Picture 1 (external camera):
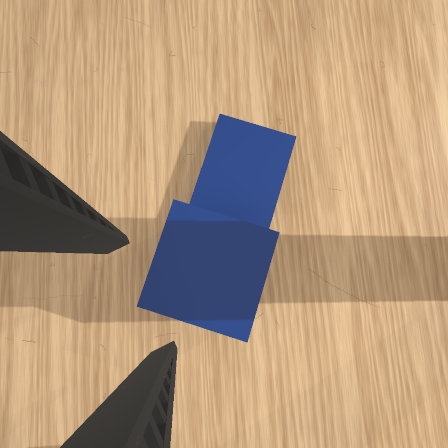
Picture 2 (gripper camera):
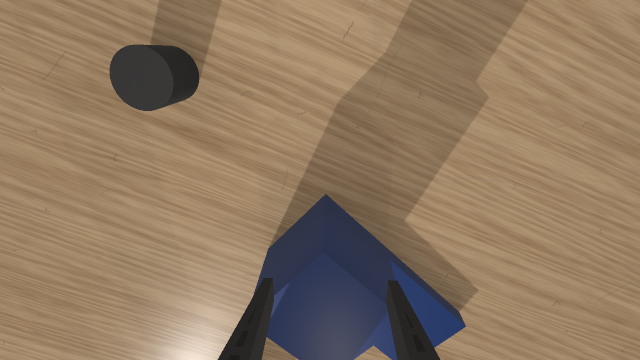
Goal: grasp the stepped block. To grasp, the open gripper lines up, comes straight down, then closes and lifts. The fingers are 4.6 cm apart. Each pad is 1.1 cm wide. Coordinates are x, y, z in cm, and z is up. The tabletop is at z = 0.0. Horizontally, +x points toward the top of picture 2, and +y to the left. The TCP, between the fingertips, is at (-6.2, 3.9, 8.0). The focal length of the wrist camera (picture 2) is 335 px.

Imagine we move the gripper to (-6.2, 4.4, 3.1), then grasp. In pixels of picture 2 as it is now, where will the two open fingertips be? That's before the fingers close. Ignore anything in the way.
(279, 230) and (364, 231)

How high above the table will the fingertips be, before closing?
3.1 cm

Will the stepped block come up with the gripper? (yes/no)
no
